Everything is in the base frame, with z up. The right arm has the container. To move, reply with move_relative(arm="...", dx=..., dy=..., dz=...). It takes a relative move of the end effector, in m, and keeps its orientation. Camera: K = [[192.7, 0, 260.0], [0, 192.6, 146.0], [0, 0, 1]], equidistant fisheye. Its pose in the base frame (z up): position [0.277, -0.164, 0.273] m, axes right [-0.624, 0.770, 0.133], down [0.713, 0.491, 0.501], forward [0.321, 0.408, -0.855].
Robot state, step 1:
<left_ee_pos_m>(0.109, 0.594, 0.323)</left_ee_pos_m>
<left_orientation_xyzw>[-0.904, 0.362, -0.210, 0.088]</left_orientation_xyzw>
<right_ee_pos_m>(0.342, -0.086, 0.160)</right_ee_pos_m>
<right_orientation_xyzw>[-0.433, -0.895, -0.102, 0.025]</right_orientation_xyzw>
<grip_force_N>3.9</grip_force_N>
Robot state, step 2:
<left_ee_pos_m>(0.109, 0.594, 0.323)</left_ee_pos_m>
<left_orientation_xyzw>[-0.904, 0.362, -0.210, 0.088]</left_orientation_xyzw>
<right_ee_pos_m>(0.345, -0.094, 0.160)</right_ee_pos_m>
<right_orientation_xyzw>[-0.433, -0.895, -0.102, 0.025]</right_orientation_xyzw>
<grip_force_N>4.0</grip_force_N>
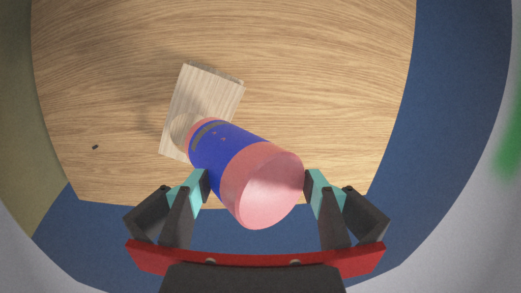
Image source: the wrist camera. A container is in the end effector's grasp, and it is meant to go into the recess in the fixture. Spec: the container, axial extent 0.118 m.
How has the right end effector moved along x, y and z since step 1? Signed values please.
(0.003, -0.008, 0.000)
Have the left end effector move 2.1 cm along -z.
move_relative(arm="left", dx=0.000, dy=0.000, dz=-0.021)
